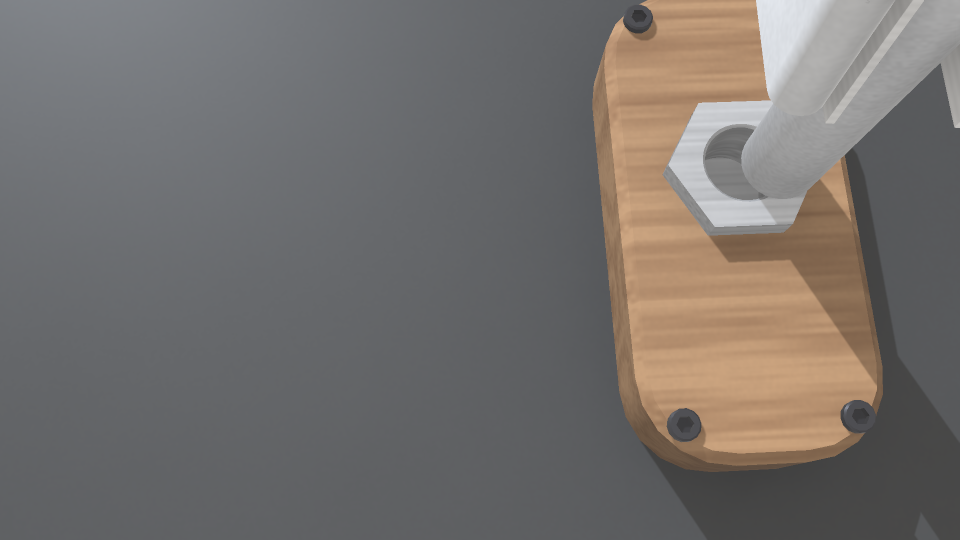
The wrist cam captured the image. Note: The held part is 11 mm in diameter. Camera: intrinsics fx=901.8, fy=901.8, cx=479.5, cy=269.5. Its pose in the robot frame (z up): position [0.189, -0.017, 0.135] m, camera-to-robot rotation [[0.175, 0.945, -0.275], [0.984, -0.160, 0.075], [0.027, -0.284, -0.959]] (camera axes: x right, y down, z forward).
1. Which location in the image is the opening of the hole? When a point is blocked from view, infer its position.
(744, 162)
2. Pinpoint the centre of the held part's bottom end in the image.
(780, 161)
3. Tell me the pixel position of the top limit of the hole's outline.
(741, 126)
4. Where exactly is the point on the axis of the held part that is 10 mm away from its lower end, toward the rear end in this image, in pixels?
(802, 136)
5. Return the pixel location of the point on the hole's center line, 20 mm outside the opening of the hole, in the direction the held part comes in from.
(796, 96)
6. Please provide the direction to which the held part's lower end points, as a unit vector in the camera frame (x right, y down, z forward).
[0.04, 0.21, 0.98]
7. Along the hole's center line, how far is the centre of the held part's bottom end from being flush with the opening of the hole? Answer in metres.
0.0007 m
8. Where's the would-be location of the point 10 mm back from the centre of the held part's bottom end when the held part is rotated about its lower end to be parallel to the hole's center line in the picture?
(806, 131)
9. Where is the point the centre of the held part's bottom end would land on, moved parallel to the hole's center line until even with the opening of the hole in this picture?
(778, 163)
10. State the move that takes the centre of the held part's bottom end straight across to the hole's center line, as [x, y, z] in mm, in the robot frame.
[-1.0, -4.7, 0.0]
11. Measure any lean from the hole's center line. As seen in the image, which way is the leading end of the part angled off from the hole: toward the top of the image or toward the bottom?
top
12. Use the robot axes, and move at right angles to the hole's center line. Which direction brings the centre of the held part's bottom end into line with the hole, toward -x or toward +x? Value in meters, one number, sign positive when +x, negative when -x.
-0.0010
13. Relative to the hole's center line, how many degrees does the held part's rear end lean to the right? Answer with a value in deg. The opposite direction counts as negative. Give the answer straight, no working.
-4
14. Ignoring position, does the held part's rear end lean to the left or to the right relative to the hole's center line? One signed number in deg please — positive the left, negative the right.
+4
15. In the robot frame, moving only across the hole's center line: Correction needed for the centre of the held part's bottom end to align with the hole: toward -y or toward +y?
-y
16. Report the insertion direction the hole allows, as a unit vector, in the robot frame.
[0.00, 0.00, -1.00]
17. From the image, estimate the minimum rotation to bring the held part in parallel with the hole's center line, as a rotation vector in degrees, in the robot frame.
[-5, -3, 0]
